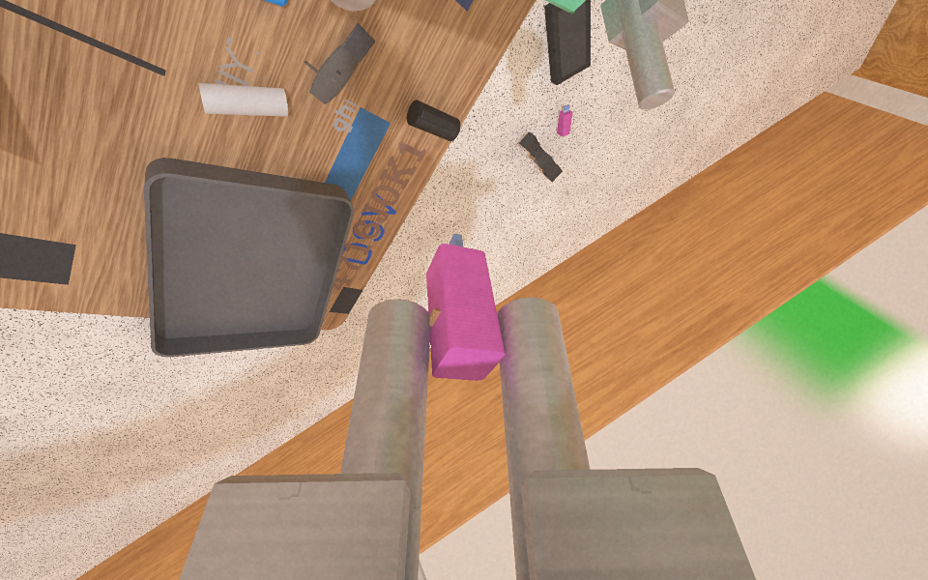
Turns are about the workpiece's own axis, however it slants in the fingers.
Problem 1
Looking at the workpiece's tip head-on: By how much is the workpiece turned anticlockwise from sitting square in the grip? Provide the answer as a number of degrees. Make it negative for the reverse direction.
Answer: 22
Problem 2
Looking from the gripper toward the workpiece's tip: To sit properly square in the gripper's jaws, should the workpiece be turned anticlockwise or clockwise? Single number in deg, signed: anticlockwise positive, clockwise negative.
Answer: 22
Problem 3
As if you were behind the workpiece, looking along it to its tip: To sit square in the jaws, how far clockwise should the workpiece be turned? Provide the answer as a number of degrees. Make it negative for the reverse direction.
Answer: -22
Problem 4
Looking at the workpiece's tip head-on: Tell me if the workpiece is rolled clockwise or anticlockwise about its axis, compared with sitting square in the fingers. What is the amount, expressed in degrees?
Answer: anticlockwise, 22°
